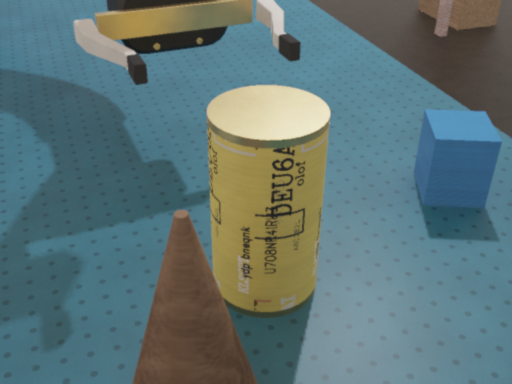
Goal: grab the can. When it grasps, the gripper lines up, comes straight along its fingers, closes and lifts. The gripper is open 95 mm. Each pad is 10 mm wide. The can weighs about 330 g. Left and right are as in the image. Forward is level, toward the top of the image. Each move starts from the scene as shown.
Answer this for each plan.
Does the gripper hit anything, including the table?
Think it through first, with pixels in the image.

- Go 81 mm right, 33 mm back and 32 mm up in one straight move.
Path of the gripper's tip: [221, 62] to [362, 31]
Height above the table: 122 mm to 154 mm
Nothing is in the way.
Answer: No.

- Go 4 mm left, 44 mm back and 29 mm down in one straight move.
Path of the gripper's tip: [221, 62] to [212, 136]
Height above the table: 122 mm to 93 mm
Nothing is in the way.
Answer: No.

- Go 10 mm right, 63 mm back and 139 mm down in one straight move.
Path of the gripper's tip: [221, 62] to [236, 295]
Height above the table: 122 mm to -17 mm
After 105 mm, the body of the gripper hits the table at [215, 176].
Answer: Yes.

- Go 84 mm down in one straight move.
Path of the gripper's tip: [221, 62] to [224, 176]
Height above the table: 122 mm to 38 mm
Nothing is in the way.
Answer: No.
